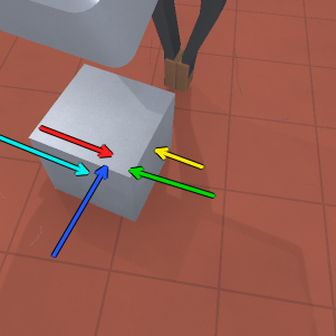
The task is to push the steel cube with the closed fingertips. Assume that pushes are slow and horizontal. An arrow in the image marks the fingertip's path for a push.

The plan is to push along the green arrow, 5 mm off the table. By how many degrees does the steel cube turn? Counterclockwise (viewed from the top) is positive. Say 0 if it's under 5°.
0

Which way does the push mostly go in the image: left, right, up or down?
left
